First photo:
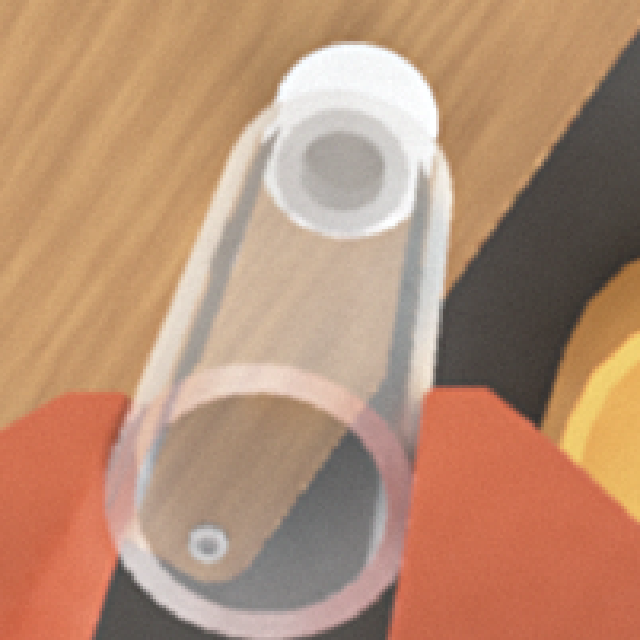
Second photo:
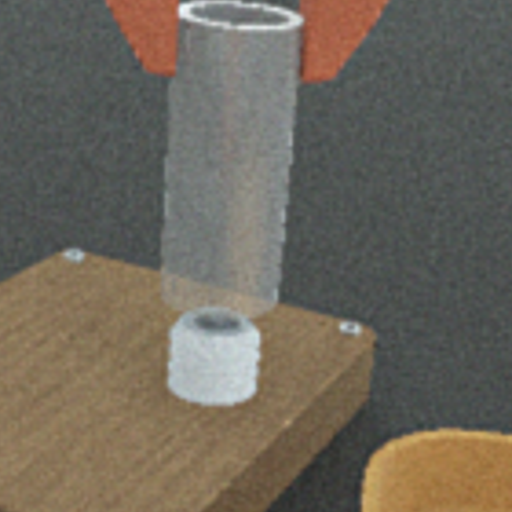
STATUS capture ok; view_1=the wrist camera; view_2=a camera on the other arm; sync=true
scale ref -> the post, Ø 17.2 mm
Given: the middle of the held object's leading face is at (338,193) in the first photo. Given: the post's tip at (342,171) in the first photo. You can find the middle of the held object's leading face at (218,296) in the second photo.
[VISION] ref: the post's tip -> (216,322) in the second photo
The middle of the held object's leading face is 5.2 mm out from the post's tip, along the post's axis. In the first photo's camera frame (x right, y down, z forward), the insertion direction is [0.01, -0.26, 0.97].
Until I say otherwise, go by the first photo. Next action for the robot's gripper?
It's lined up and straight, so push it straight on.
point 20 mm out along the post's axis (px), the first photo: (319,263)
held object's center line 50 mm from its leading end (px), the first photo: (265,487)
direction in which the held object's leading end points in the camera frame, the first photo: [0.01, -0.26, 0.97]
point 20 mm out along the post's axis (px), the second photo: (223,222)
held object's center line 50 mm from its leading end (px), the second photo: (238,27)
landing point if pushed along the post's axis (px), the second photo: (217,322)
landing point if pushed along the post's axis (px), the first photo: (343,171)
